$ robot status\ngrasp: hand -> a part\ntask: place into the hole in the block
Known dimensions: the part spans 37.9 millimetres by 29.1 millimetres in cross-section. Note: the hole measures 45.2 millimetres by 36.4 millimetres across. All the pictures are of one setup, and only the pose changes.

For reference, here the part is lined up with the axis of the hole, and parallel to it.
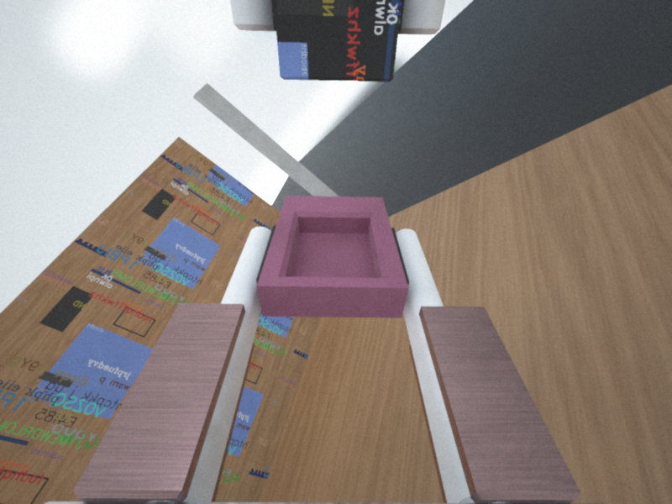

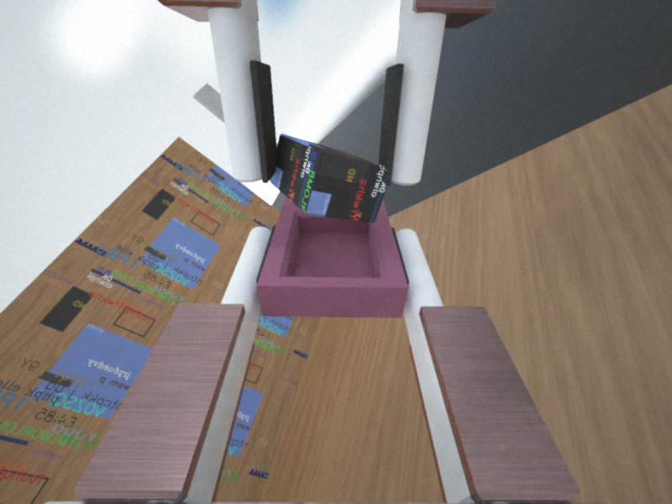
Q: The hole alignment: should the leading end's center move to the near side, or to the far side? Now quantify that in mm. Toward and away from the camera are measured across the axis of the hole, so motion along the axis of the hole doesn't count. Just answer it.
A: 1 mm to the far side
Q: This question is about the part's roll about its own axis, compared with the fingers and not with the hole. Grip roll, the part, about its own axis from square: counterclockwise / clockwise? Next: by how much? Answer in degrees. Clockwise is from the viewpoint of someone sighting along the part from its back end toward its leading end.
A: 30 deg counterclockwise
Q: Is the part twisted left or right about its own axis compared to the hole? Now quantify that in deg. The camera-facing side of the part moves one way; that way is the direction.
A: 28 deg right
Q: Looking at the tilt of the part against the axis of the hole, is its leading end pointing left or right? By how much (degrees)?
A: 16 deg left
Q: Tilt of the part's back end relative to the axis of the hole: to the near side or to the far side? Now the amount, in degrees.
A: 15 deg to the far side
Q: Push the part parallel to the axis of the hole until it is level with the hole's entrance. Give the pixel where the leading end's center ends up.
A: [319, 240]

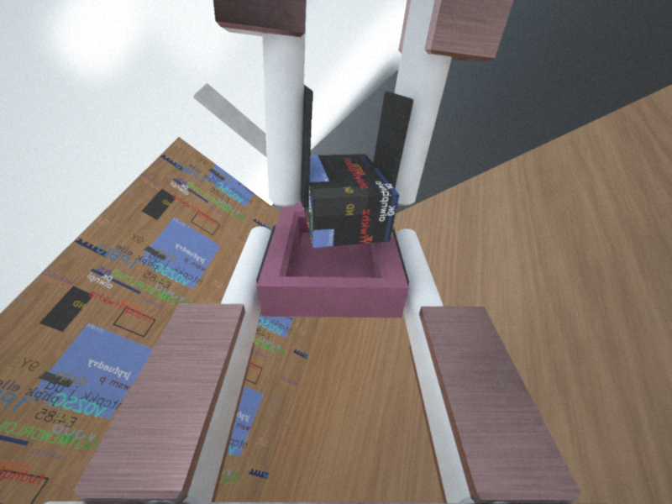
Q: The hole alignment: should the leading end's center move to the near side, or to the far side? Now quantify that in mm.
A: 0 mm
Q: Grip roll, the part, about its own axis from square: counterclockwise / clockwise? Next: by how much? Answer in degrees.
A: 0 deg
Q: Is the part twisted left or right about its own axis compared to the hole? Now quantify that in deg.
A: 12 deg right
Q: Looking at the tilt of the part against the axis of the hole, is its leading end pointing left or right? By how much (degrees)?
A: 2 deg left
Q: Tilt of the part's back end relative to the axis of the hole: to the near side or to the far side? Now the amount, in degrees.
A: 1 deg to the near side
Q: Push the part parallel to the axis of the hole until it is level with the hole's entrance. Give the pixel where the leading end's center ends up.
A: [340, 239]
